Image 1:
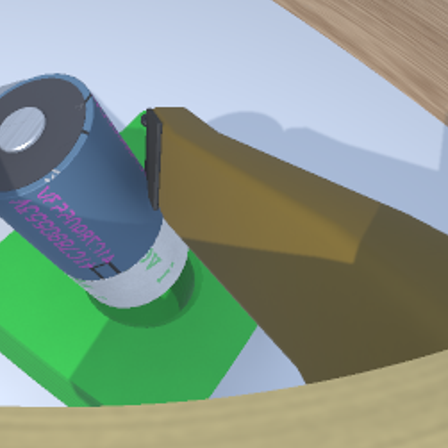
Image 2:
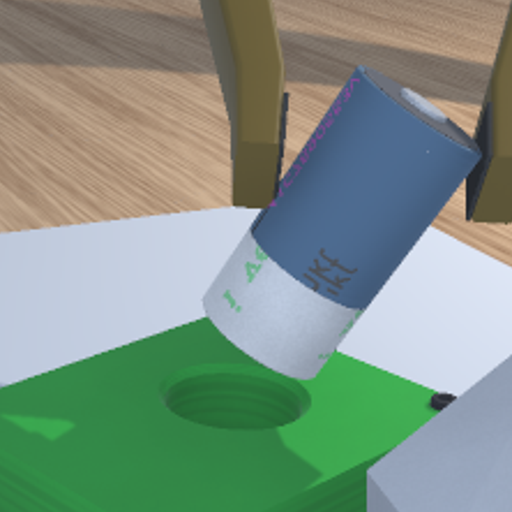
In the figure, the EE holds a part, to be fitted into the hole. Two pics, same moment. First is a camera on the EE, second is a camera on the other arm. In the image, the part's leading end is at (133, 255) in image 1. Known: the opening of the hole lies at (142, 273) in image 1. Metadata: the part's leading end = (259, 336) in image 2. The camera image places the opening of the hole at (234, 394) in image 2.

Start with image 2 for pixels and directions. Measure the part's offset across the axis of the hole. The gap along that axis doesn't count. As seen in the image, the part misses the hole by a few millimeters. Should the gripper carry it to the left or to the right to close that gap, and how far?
To the left, 4.5 mm

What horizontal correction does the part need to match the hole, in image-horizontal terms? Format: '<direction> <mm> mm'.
left 4.5 mm

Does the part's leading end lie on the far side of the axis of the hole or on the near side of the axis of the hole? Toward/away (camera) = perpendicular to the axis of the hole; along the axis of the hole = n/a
far side

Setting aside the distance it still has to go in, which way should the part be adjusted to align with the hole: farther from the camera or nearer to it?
Nearer
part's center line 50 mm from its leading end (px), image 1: (47, 160)
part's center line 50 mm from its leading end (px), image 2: (389, 153)
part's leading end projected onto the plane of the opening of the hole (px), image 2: (252, 393)
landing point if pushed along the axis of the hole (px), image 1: (128, 279)
